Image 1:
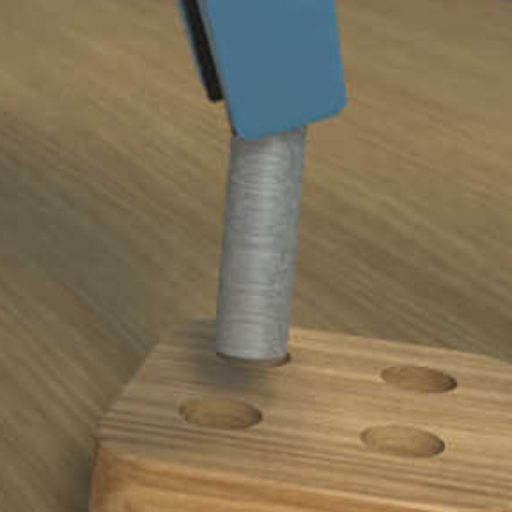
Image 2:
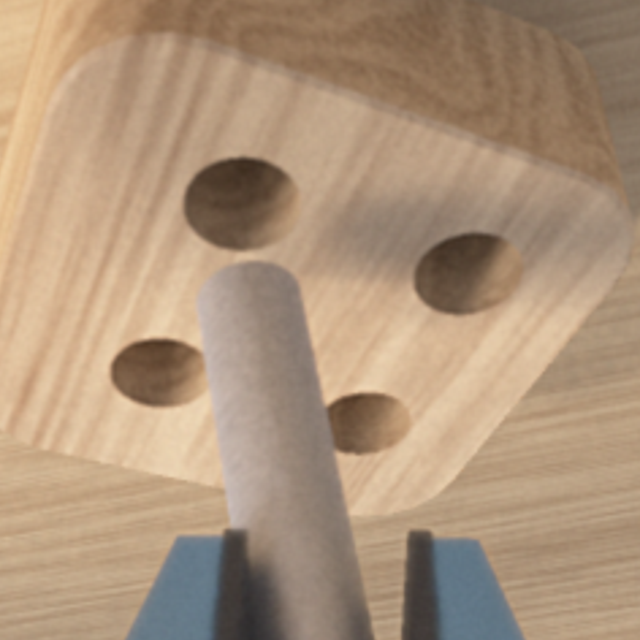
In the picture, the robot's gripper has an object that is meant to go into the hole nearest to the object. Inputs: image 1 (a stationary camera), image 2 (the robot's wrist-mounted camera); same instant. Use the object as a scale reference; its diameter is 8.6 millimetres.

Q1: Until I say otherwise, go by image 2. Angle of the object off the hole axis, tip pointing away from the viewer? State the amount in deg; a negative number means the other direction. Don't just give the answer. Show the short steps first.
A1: Tip at [247, 291]
30 mm back along its center line: [304, 598]
If it were straight, that would be at [261, 599]
The difference has a component of 2.6 px away from the viewer
At about 7.54 px/mm, that's 2.6 / 7.54 = 0.3 mm
Its tail end leans asin(0.3 / 30) = 1° that way, so its tip points toward the viewer
Final answer: -1
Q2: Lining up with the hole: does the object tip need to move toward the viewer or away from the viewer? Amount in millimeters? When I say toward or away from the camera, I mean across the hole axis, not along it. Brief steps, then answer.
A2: Image 2: tip at [247, 291], hole at [242, 205]
Image 1: tip at [249, 358], hole at [220, 413]
Let g be the gap along the axis, d the offset away from image 2's camera, and s the offset to the right in image 2
s ≈ 0.1 mm
In image 2 it looks 6.6 mm out along the axis: 0.66 g + 0.75 d = 6.6
In image 1 it looks 6.6 mm out along the axis: 0.93 g + 0.09 d + 0.36 s = 6.6
Solving: g = 6.8 mm, d = 2.8 mm
Final answer: 2.8 mm toward
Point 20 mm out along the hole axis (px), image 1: [236, 249]
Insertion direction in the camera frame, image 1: [-0.10, 0.97, 0.23]
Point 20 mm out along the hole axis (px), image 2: [250, 391]
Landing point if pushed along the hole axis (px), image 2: [244, 232]
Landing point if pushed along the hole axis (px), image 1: [244, 412]
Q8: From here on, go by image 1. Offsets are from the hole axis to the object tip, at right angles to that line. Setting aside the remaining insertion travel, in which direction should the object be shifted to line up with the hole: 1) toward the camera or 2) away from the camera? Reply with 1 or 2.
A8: 1
